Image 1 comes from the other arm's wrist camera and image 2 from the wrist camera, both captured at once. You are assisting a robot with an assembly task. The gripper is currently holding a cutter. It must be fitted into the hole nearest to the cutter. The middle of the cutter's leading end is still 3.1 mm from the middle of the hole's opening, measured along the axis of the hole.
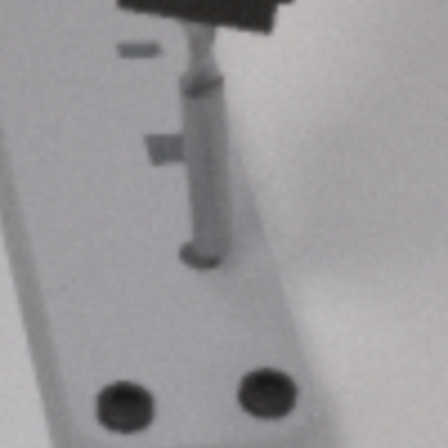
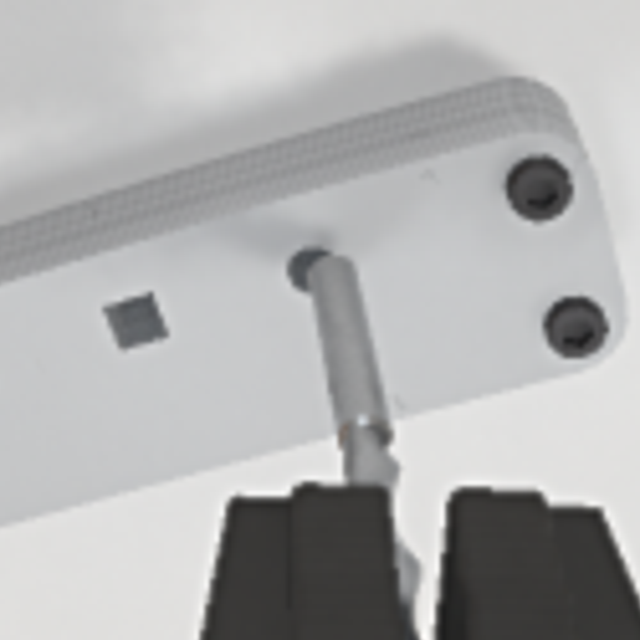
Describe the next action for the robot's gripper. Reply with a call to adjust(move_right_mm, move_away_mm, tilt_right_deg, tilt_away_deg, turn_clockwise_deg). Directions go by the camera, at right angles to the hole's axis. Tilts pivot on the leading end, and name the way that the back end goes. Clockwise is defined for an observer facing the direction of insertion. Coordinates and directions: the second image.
adjust(-1.8, 1.3, -5, -7, 0)
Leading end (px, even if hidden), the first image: (213, 245)
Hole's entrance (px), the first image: (200, 254)
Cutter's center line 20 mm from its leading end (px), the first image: (203, 112)
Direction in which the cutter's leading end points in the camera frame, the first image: [0.03, 0.59, 0.81]
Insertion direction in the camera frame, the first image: [-0.10, 0.64, 0.76]
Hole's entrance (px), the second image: (313, 271)
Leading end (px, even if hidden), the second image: (332, 273)
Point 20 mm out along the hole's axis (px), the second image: (317, 377)
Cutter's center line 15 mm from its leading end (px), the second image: (352, 370)
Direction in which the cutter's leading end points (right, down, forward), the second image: [-0.07, -0.71, 0.70]
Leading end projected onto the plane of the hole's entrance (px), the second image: (331, 258)
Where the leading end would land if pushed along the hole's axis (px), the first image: (211, 266)
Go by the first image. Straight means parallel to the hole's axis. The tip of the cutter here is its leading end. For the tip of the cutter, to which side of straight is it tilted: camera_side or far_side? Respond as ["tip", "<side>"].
["tip", "far_side"]
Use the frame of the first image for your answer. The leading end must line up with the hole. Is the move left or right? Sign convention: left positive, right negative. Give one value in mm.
1.3
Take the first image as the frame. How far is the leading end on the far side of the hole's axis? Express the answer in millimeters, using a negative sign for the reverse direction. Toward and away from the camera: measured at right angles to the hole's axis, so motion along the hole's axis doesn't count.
-1.7
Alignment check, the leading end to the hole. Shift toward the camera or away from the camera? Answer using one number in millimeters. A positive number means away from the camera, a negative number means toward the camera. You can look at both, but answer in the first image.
1.7
